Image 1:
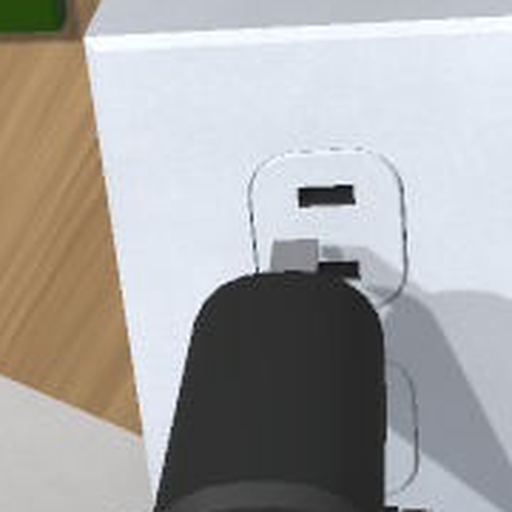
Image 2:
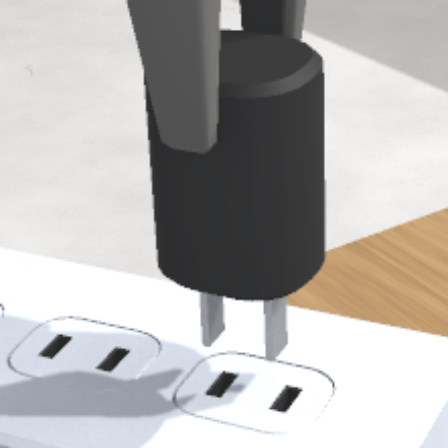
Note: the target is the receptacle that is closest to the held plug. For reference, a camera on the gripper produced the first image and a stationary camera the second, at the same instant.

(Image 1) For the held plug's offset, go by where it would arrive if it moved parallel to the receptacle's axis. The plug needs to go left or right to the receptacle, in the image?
Right

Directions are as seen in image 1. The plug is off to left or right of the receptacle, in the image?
Left

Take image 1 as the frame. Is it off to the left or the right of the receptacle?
left

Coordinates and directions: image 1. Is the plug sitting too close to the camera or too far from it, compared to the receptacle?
Too far
